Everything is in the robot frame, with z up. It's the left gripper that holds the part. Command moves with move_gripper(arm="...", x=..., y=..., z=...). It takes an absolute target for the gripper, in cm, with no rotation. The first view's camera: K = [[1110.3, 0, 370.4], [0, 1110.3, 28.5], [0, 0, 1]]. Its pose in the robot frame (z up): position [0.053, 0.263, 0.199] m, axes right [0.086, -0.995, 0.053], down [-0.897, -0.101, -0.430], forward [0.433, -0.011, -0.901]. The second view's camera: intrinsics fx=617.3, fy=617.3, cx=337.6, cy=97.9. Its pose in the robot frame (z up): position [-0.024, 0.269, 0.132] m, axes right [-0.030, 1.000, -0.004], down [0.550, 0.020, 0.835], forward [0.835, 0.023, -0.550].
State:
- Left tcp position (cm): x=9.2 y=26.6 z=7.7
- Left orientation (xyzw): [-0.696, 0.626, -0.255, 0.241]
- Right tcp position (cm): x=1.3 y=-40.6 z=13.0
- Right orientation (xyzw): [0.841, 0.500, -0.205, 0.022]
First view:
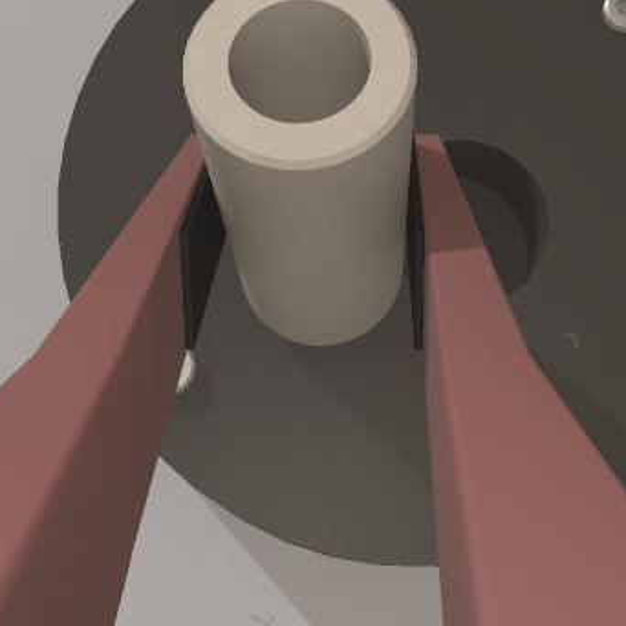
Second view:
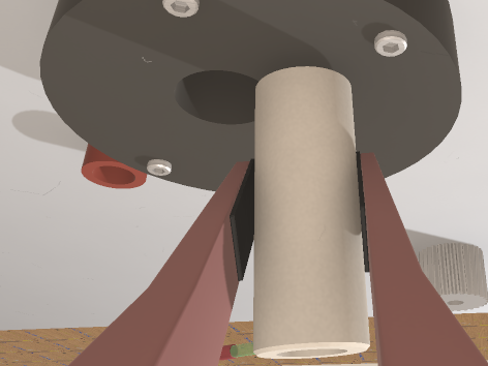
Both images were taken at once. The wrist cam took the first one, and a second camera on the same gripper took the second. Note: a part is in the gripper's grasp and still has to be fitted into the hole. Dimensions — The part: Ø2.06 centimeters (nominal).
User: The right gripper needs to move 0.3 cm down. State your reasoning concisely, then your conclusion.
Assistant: Now at x=1.3 y=-40.6 z=13.0
Move by x=0.0 y=0.0 z=-0.3
x: 1.3 + 0.0 = 1.3
y: -40.6 + 0.0 = -40.6
z: 13.0 - 0.3 = 12.7
=> move_gripper(arm="right", x=1.3, y=-40.6, z=12.7)
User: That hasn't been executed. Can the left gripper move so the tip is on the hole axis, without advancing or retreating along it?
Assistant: move_gripper(arm="left", x=10.1, y=24.8, z=7.7)
